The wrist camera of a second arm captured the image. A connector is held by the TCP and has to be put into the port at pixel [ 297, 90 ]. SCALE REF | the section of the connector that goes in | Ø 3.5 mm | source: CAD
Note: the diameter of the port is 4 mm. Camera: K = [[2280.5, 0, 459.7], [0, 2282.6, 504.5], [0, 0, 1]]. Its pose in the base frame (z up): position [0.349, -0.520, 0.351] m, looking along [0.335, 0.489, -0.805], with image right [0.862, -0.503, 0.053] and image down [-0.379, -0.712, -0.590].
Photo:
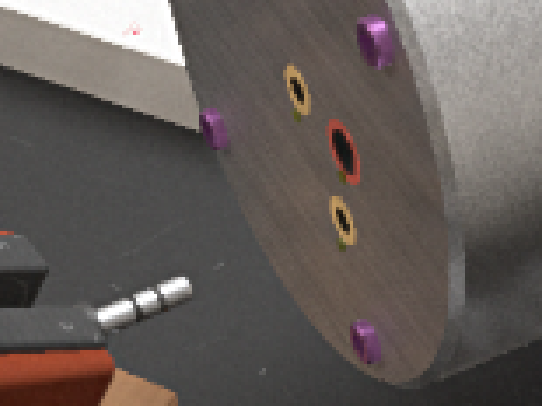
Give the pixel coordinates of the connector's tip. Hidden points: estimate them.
[188, 287]
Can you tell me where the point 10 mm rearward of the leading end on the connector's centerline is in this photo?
[120, 315]
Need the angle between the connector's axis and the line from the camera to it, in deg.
68 degrees
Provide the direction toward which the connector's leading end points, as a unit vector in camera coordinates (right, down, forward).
[0.81, -0.40, 0.44]
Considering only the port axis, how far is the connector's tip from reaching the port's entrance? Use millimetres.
27.4 mm
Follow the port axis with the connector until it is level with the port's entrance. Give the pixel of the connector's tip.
[372, 215]
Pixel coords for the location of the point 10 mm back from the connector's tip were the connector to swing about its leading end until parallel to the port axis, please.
[117, 314]
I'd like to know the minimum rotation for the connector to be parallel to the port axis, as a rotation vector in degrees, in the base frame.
[0, -4, -5]
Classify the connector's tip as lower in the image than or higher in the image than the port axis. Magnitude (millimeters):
lower, 19.2 mm
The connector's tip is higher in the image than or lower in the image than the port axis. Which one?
lower
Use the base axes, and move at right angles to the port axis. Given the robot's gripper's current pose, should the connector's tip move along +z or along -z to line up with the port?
+z
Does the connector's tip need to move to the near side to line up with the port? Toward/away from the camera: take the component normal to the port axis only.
no
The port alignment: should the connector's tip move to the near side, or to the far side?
far side
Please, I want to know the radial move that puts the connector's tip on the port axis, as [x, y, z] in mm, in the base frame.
[0.0, 21.4, 4.7]
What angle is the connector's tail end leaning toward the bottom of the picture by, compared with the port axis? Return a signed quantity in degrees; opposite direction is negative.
1
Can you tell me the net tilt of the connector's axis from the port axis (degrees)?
7 degrees
